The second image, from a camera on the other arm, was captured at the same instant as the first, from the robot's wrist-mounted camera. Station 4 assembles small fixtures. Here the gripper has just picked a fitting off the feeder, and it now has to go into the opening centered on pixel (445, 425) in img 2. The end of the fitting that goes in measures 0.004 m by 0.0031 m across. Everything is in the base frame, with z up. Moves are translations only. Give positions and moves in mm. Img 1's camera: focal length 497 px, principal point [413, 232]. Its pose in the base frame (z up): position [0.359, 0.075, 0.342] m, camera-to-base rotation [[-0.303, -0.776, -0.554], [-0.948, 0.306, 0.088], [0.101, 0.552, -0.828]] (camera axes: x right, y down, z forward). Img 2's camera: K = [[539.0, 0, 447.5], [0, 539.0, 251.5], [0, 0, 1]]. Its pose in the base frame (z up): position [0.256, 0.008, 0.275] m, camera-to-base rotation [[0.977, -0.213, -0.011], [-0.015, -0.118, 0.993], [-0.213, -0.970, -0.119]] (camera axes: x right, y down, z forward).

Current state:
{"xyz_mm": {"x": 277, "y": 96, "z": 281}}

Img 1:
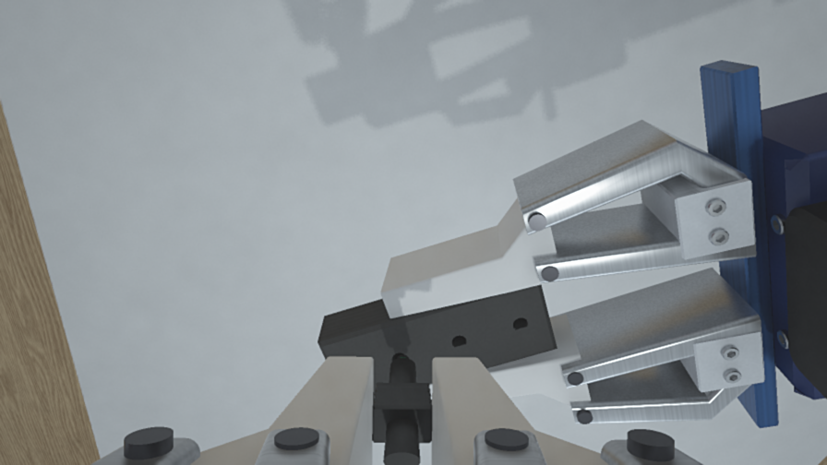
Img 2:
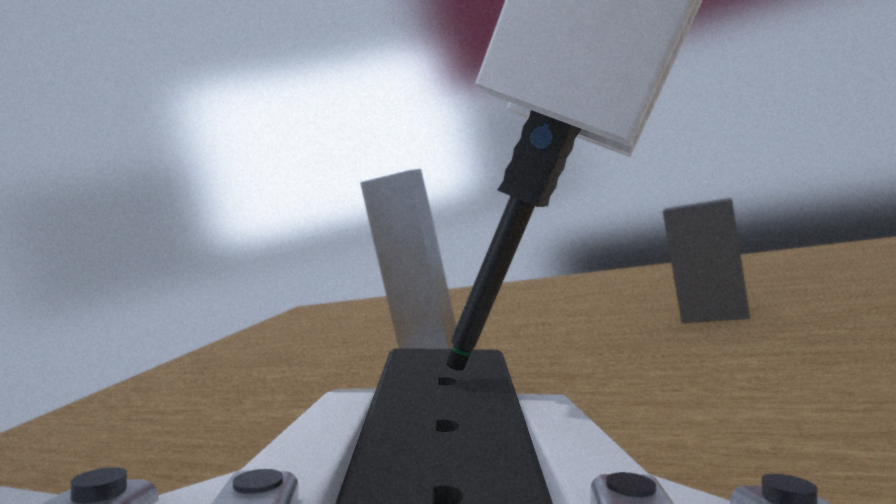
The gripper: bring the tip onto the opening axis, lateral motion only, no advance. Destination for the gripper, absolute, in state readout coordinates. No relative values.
{"x": 275, "y": 79, "z": 281}

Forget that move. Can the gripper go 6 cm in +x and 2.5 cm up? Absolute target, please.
{"x": 337, "y": 96, "z": 306}
